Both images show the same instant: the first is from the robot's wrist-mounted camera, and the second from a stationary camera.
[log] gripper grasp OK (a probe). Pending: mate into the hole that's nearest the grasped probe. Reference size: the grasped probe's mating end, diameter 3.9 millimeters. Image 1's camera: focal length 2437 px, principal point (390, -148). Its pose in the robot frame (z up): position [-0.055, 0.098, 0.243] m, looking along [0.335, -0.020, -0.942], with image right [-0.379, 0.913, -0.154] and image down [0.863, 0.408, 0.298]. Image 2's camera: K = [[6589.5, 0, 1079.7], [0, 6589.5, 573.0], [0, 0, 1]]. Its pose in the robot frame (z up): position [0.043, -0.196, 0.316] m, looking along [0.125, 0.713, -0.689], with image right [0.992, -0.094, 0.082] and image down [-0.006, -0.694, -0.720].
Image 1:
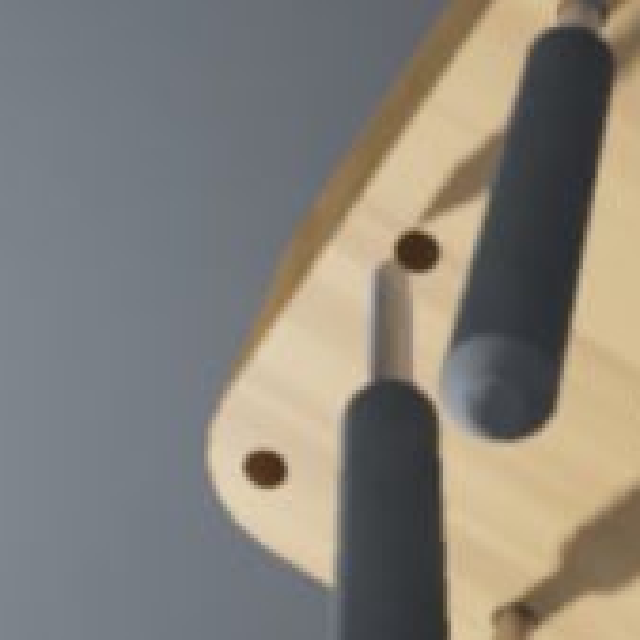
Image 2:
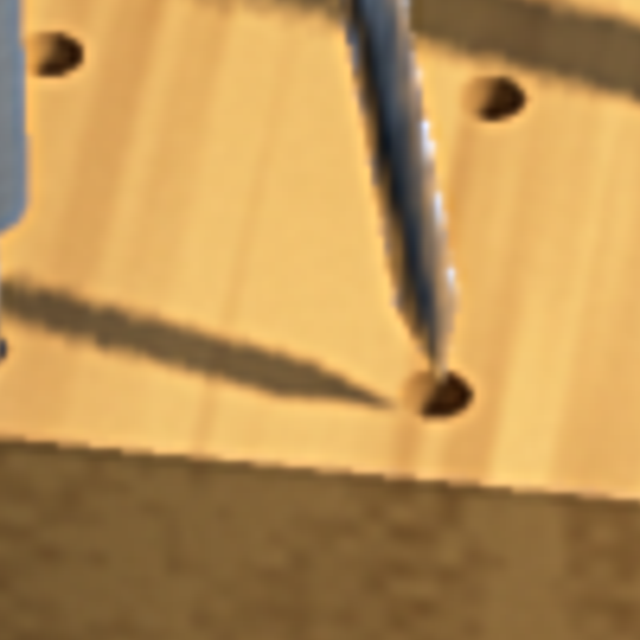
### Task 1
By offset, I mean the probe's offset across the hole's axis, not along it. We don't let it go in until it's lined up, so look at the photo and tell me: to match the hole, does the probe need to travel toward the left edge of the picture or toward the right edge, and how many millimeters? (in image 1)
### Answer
Toward the right edge, 2.2 mm

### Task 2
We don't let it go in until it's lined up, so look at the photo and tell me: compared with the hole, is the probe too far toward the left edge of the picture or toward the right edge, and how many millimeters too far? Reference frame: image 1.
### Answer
Toward the left edge, 2.2 mm

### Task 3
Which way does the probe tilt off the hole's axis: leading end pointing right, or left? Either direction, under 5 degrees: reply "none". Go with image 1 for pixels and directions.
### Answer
Left

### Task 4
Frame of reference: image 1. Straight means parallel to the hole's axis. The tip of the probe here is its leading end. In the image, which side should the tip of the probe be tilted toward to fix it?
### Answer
Right

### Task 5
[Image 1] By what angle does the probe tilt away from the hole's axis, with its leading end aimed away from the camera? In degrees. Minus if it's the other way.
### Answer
+8.3

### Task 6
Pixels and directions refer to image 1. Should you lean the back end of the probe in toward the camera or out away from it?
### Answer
away
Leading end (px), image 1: (390, 260)
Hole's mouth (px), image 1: (417, 251)
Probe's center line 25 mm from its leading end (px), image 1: (390, 368)
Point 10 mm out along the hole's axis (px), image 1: (401, 301)
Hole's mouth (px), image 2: (435, 394)
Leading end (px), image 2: (440, 377)
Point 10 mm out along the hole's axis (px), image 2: (437, 274)
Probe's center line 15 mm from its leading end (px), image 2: (404, 181)
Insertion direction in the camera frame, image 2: [-0.08, 0.72, 0.69]
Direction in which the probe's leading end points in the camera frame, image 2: [0.08, 0.78, 0.62]
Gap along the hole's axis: 3.3 mm
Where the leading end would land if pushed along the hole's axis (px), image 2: (439, 417)
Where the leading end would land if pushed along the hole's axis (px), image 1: (395, 244)
